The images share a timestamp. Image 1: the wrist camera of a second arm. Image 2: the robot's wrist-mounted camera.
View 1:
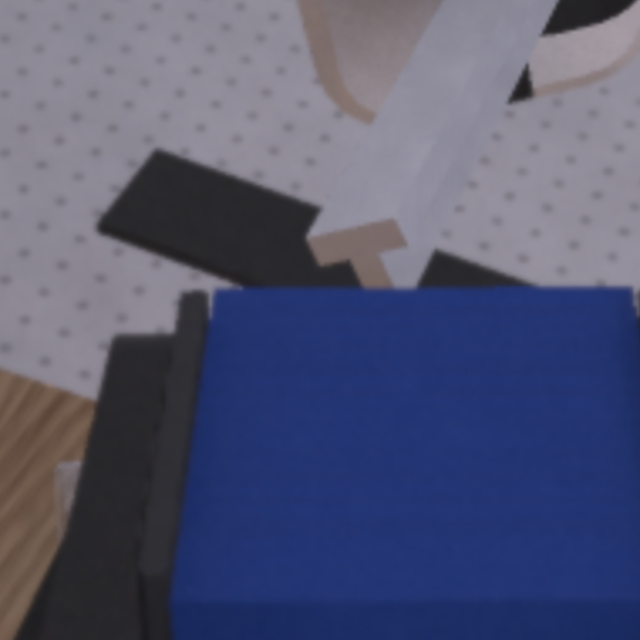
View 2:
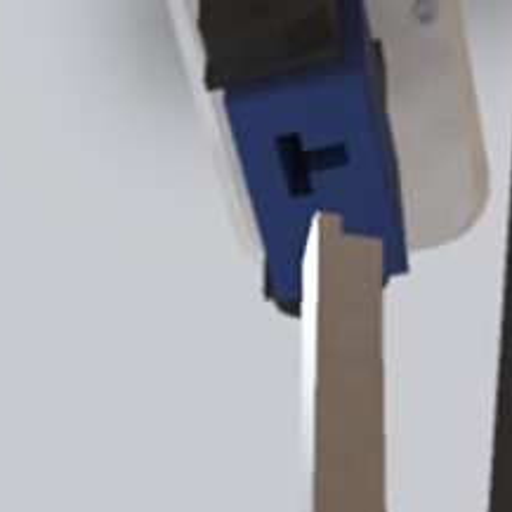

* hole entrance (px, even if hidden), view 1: [362, 398]
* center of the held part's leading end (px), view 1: [370, 269]
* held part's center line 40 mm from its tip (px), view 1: [487, 48]
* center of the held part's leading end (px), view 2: [345, 243]
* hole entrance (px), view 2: [314, 161]
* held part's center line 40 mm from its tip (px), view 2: [345, 493]
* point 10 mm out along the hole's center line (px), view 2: [315, 192]
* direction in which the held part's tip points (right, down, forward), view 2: [0.02, -0.84, 0.54]
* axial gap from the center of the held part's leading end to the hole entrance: 26.1 mm
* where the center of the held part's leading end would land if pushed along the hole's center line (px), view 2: [341, 155]
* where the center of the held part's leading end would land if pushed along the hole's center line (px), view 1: [364, 439]
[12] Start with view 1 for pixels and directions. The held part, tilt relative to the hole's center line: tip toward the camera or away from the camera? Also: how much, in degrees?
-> away, 6°
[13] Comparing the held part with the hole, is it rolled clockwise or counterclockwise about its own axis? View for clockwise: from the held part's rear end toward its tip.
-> clockwise
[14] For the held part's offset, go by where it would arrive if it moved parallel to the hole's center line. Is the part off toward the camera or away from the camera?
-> away from the camera
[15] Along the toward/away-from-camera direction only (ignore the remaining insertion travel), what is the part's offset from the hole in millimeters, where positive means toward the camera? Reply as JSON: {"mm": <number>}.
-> {"mm": -3.8}
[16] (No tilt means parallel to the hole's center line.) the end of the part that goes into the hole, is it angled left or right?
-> left
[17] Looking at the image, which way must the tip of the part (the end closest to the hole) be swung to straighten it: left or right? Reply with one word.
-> right
